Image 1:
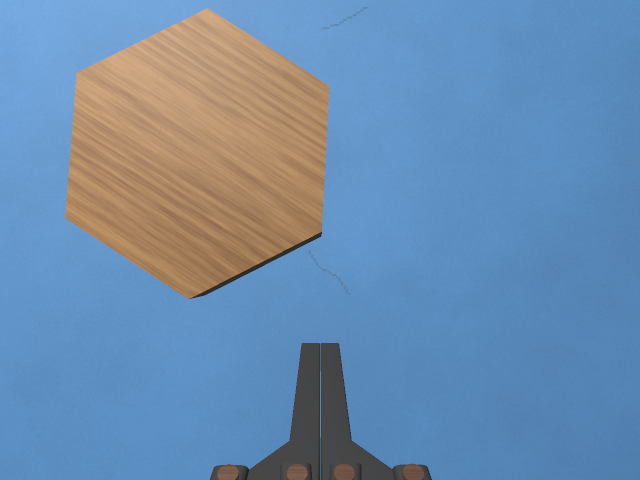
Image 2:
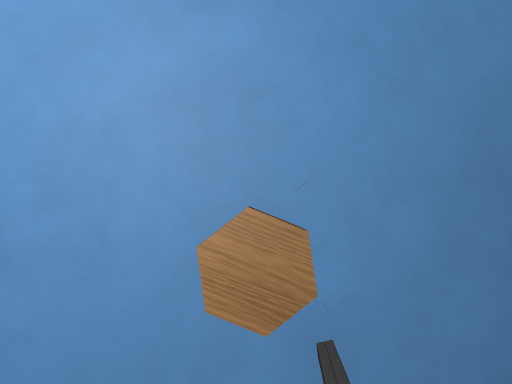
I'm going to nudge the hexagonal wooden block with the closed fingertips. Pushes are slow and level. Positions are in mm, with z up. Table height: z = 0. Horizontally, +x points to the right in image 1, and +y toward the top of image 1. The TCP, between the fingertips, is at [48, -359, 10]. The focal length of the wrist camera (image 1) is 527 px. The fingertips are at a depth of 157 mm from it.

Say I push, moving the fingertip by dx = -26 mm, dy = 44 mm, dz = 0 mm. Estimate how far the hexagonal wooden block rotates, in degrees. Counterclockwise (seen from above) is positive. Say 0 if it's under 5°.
0

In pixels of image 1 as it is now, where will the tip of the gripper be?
[236, 218]

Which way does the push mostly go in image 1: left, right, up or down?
up

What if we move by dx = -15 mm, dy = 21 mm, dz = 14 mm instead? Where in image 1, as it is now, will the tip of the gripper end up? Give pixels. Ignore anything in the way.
[264, 297]

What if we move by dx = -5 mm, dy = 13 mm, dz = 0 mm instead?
[302, 319]
